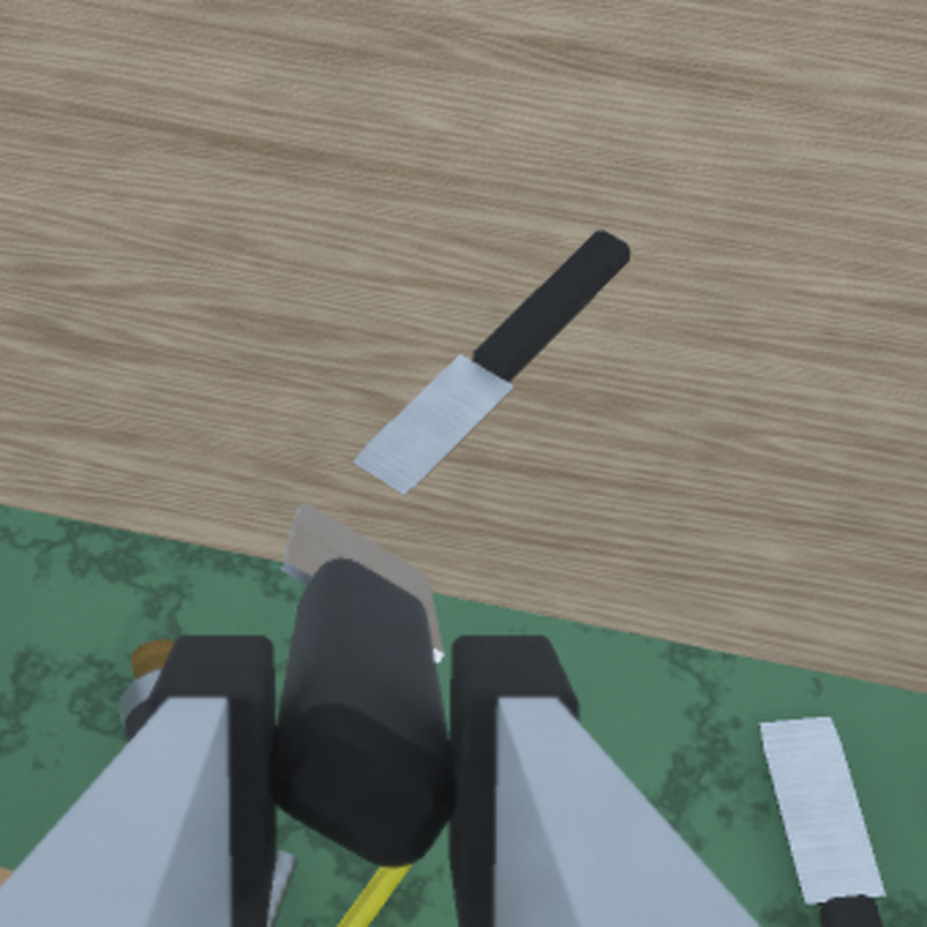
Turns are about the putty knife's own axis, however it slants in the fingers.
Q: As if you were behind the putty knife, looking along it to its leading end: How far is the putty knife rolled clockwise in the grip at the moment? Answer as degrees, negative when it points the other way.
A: +31
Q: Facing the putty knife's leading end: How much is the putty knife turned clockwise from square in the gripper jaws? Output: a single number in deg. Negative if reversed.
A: -31
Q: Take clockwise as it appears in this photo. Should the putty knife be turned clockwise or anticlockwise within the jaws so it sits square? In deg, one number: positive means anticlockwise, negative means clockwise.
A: +31
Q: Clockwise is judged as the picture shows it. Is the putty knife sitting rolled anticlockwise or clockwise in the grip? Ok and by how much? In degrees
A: 31 degrees clockwise
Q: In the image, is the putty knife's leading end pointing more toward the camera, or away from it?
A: Away
